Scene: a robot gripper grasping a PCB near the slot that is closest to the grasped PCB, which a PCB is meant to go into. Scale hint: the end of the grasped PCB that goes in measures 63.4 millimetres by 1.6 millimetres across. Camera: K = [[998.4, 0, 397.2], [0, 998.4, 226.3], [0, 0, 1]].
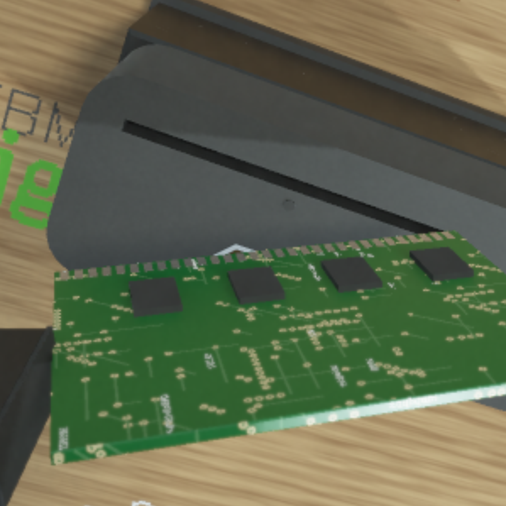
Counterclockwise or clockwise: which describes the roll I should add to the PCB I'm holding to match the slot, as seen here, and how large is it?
Clockwise, 21°.
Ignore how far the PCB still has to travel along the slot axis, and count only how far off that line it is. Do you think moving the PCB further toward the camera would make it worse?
No
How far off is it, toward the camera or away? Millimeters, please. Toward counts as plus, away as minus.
-3.9 mm
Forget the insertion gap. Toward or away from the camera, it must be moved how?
Toward the camera
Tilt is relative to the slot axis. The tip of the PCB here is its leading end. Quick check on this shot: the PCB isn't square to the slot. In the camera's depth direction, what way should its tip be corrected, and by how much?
Toward the camera, 3°
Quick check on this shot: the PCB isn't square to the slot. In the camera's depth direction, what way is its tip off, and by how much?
Away from the camera, 3°
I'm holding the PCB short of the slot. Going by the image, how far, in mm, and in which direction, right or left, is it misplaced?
3.6 mm, left
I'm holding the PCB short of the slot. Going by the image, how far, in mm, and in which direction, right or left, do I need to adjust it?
3.6 mm, right
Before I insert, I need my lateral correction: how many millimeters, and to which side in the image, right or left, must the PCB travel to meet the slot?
3.6 mm, right
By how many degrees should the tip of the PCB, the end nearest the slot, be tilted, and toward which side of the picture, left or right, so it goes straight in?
13° to the right
